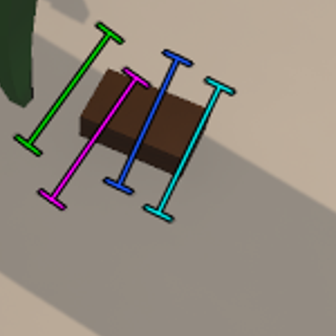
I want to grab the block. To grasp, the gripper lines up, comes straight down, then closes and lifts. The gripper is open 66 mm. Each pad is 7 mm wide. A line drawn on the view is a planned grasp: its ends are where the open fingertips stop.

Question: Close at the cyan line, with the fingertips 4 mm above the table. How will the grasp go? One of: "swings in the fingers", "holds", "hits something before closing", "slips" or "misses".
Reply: holds
